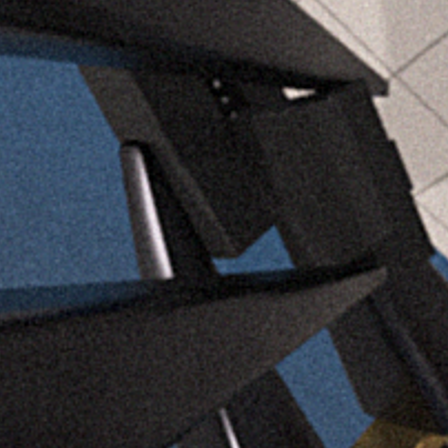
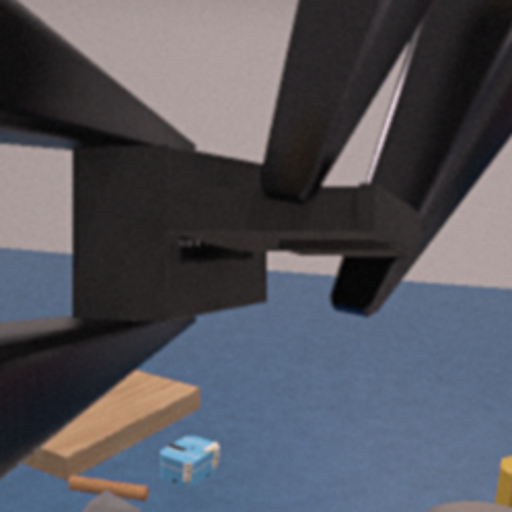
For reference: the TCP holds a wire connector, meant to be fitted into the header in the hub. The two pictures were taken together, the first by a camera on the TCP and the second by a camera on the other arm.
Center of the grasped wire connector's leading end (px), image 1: [271, 188]
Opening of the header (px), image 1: [242, 122]
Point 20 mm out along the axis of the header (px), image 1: [318, 109]
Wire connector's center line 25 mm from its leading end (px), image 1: [371, 178]
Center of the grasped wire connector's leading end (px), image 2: [204, 222]
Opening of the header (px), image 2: [219, 242]
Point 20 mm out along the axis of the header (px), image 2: [343, 243]
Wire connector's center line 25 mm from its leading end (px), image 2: [374, 222]
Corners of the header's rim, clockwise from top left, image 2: [180, 222], [252, 224], [252, 259], [180, 264]
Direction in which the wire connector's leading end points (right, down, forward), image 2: [-0.97, 0.00, 0.25]
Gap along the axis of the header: 2.6 mm
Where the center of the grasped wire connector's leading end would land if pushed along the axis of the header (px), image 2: [188, 223]
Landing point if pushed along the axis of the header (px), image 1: [262, 188]
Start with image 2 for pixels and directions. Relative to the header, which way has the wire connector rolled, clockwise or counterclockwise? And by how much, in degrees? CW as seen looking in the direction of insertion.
Clockwise, 7 deg
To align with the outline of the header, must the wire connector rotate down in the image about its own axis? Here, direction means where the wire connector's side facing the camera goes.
Yes
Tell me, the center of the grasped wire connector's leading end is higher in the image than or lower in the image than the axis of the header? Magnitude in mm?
Higher, 2.9 mm
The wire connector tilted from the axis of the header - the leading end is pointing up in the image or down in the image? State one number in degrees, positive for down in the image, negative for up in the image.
0
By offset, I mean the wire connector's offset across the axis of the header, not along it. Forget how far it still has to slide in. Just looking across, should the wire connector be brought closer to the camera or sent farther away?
farther away
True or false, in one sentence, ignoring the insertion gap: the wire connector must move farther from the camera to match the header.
True, it must move farther from the camera.
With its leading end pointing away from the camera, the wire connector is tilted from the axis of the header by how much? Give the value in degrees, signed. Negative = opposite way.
-1
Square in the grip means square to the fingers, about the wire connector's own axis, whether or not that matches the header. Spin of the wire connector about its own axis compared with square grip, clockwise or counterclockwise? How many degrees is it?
Counterclockwise, 28 deg
